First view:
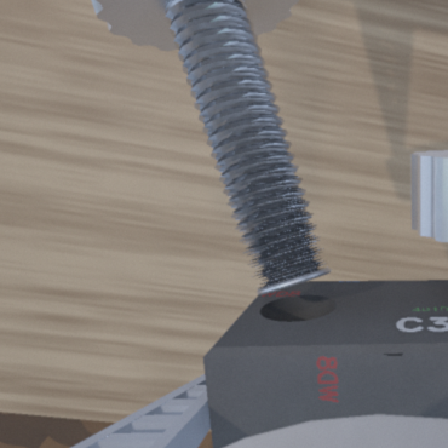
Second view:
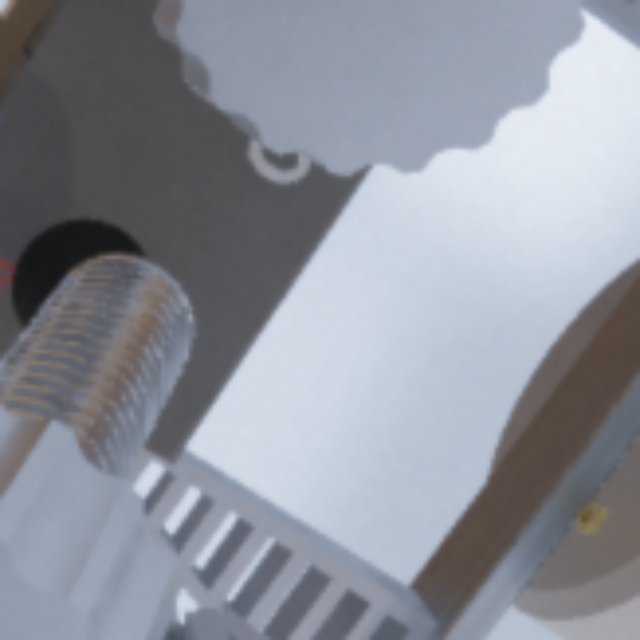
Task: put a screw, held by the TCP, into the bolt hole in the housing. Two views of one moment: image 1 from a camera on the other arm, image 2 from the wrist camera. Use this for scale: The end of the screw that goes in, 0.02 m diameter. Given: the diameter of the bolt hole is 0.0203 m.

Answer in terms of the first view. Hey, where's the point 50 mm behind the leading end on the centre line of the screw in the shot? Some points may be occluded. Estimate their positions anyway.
(235, 98)

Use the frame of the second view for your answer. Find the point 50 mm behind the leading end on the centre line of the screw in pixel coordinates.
(17, 492)

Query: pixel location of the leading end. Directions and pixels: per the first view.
(295, 283)

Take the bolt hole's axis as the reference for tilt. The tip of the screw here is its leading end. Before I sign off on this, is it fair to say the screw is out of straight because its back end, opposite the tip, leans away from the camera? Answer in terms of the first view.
Yes

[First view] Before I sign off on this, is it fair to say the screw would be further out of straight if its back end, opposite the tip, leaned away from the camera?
Yes

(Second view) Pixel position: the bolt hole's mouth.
(82, 289)

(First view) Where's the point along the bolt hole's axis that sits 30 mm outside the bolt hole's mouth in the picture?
(292, 198)

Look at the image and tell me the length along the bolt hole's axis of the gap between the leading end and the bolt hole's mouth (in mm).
8.5 mm

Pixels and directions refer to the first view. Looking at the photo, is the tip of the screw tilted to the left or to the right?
To the right.

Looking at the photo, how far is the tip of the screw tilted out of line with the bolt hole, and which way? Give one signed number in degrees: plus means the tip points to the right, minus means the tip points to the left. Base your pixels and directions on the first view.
13.9°

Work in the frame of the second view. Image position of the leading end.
(124, 319)

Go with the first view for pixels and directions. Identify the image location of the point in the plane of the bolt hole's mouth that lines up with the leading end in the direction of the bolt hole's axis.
(297, 314)

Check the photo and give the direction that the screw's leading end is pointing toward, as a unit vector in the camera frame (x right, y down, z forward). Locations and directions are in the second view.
[0.30, -0.32, 0.90]

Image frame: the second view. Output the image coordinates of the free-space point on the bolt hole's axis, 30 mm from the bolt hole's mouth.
(104, 345)

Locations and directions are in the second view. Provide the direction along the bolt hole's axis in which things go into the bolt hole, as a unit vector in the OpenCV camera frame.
[-0.04, -0.20, 0.98]

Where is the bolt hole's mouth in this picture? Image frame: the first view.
(299, 307)

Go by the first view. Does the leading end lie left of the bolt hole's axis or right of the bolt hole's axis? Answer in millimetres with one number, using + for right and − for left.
-0.5

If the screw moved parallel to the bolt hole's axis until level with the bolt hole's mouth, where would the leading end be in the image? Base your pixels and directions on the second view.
(117, 304)

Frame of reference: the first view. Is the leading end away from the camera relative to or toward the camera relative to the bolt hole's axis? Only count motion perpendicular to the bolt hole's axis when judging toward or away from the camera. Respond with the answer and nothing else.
Toward

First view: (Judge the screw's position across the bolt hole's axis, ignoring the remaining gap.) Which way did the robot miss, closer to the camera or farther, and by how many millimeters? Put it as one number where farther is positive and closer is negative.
-5.4 mm

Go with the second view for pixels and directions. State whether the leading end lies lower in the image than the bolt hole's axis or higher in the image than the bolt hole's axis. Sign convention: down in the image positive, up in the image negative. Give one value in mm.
+2.2

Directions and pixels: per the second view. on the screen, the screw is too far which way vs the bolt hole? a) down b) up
a
